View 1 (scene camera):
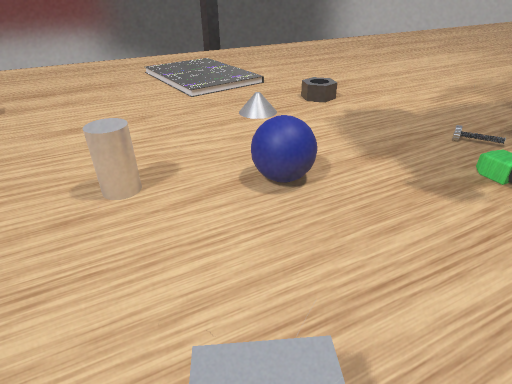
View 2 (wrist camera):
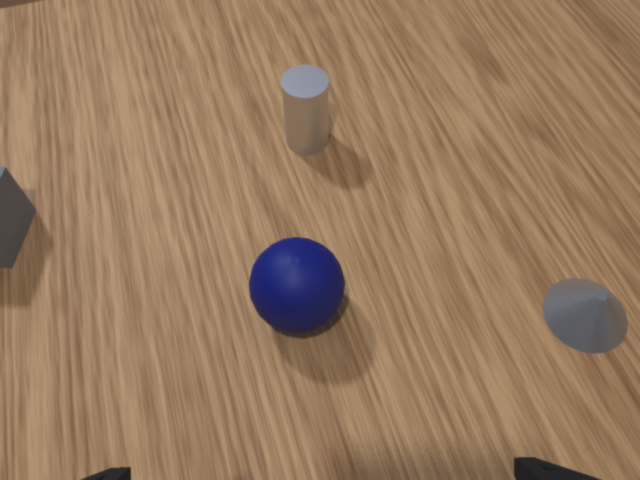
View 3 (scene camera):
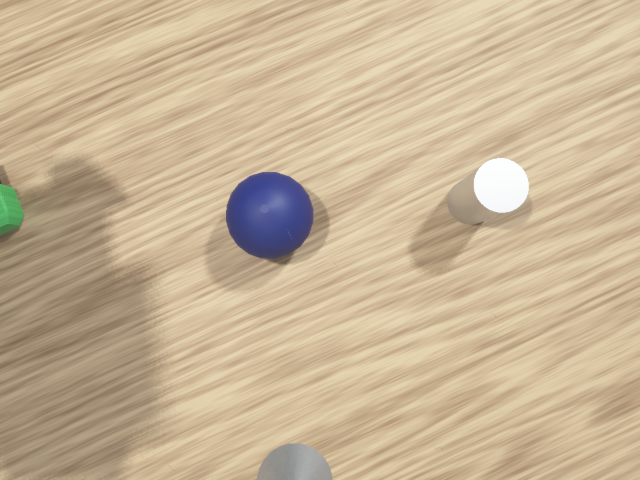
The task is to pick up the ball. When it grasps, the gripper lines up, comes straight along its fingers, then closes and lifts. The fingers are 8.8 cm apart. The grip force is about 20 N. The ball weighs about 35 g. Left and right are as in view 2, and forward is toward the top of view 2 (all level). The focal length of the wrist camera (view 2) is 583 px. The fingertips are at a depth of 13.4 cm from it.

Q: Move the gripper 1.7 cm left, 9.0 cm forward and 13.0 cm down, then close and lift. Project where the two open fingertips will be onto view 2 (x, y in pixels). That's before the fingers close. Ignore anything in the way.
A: (201, 336) and (377, 331)

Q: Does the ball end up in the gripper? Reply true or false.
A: false
